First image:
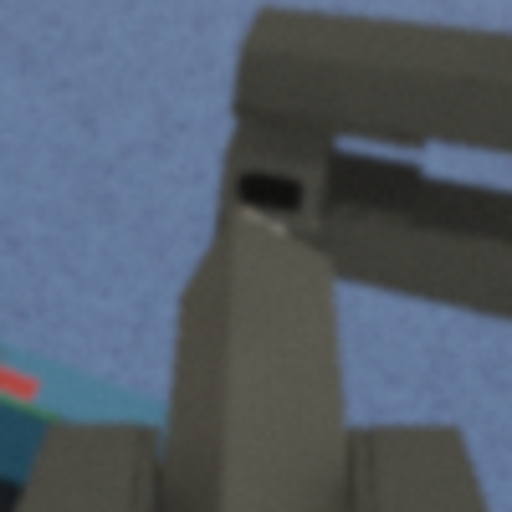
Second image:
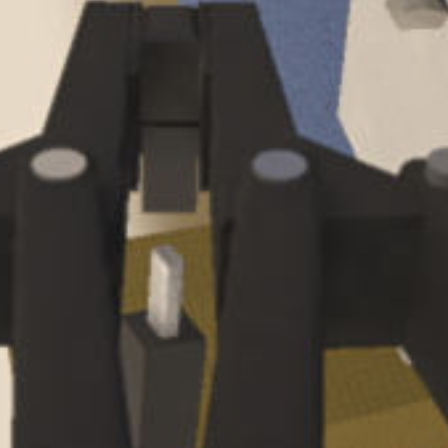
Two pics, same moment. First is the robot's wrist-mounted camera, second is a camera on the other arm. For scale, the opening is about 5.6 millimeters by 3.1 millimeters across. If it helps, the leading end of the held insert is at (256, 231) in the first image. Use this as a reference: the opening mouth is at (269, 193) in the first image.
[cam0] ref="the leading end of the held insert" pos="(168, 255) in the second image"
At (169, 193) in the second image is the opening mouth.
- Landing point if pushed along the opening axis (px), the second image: (168, 193)
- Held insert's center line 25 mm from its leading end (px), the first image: (255, 341)
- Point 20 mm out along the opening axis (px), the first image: (240, 279)
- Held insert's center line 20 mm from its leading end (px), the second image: (158, 379)
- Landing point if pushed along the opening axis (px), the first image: (269, 192)
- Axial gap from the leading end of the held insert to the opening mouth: 10 mm
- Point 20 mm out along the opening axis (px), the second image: (168, 317)
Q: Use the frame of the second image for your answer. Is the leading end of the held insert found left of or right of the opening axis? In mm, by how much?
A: 0 mm
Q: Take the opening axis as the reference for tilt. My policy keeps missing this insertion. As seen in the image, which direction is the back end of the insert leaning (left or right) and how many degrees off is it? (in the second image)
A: Left, 3 degrees
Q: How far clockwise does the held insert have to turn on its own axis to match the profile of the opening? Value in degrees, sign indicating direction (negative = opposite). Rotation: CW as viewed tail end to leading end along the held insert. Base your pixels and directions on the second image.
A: -23
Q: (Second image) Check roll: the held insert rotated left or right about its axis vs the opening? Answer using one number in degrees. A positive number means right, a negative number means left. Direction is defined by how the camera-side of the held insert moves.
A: 23
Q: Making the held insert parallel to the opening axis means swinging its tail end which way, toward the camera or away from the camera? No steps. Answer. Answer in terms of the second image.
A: Away
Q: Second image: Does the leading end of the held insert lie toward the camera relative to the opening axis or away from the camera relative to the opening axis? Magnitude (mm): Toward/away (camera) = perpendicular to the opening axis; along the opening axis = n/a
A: 0 mm
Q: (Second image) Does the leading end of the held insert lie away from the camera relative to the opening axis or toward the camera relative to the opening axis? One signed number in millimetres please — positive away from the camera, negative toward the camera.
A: 0
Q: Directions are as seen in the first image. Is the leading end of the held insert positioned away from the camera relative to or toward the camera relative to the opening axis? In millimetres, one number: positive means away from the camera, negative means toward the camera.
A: 0
